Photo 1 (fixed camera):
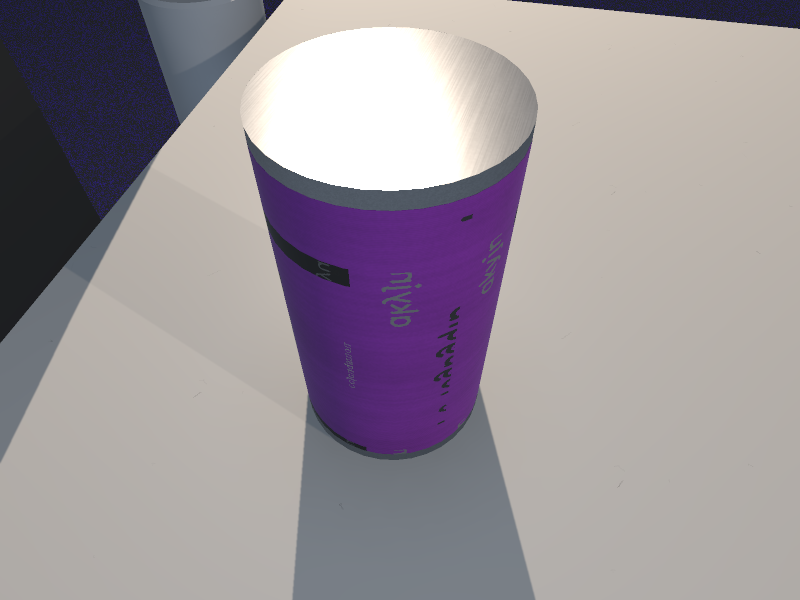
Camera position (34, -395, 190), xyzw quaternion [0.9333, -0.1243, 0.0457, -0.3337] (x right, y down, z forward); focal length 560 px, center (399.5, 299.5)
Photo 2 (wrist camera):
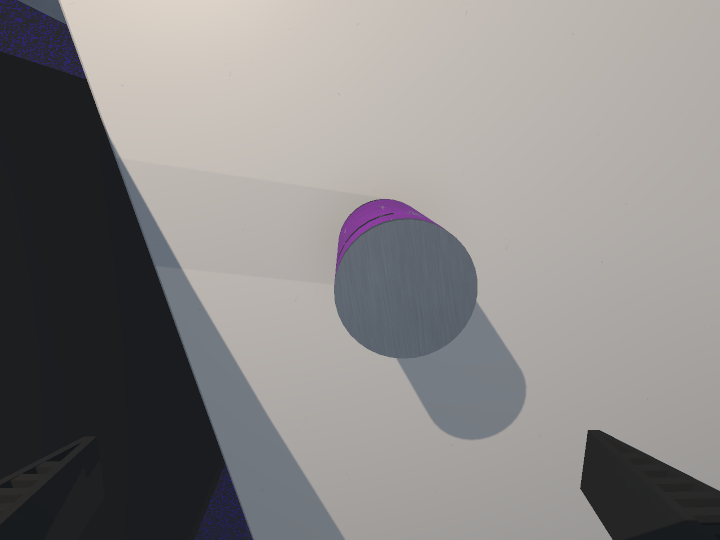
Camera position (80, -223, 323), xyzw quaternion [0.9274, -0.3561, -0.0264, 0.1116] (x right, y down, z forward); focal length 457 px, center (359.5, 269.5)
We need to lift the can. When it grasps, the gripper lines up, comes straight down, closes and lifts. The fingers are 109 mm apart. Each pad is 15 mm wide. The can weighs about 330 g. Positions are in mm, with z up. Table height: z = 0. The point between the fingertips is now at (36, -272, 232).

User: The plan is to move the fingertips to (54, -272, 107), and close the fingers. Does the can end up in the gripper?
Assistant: Yes.

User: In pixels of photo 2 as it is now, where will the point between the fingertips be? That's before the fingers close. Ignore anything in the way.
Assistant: (373, 276)
